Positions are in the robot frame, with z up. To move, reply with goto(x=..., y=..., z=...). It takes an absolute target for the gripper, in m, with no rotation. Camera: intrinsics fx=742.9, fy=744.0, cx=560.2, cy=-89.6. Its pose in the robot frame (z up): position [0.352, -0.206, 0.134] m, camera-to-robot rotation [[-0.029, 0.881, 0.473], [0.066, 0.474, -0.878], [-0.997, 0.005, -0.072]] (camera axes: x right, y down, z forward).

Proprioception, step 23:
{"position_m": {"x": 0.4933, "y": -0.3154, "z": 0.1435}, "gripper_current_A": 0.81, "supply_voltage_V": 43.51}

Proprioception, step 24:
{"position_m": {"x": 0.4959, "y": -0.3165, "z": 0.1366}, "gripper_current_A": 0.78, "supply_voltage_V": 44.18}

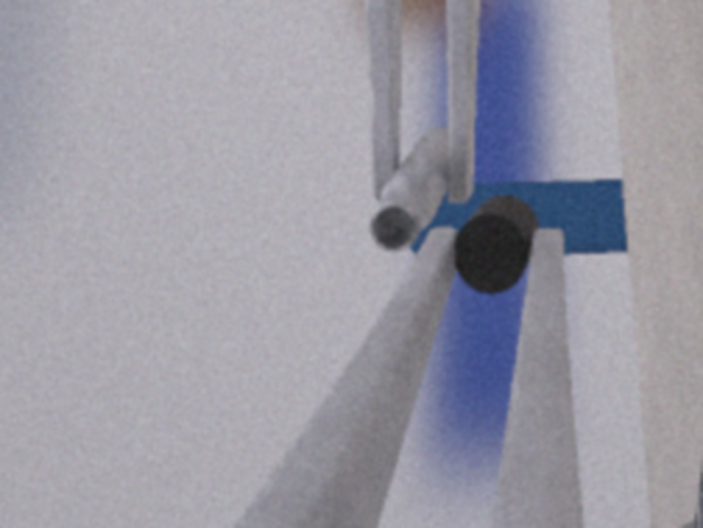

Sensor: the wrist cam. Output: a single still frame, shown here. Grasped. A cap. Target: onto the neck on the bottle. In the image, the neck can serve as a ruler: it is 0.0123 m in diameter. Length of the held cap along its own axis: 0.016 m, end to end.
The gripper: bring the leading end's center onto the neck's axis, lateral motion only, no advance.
goto(x=0.4997, y=-0.3172, z=0.1647)
